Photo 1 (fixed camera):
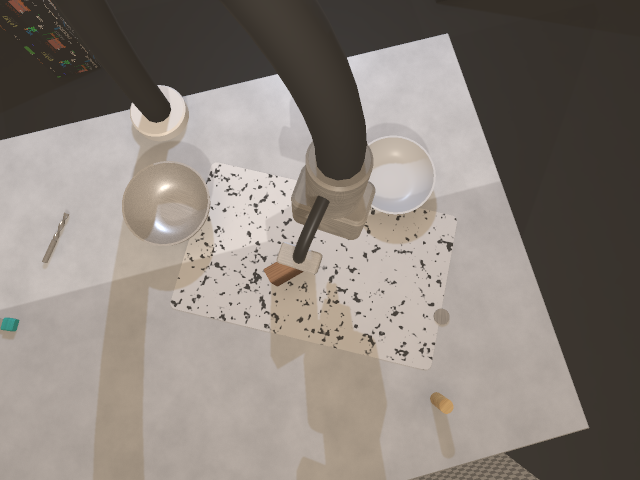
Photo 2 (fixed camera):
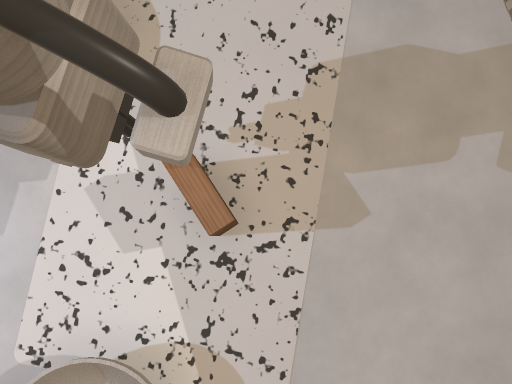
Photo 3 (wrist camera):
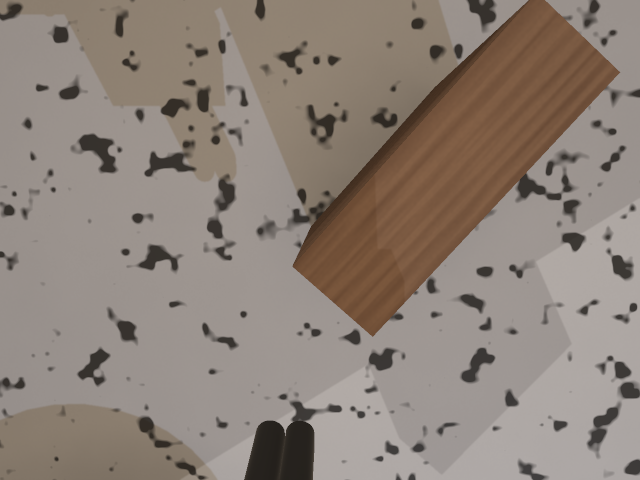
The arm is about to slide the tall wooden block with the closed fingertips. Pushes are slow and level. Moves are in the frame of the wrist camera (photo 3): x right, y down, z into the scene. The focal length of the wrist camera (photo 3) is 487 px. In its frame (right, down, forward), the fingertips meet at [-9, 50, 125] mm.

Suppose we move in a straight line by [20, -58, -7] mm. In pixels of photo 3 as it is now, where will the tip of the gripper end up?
[365, 206]

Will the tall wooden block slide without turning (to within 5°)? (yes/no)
no

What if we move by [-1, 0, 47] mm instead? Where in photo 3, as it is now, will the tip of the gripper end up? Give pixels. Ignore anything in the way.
[293, 381]

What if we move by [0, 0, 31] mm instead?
[292, 397]

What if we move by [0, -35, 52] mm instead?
[295, 282]

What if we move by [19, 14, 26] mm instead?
[352, 448]

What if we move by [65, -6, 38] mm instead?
[487, 371]

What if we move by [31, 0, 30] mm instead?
[388, 397]
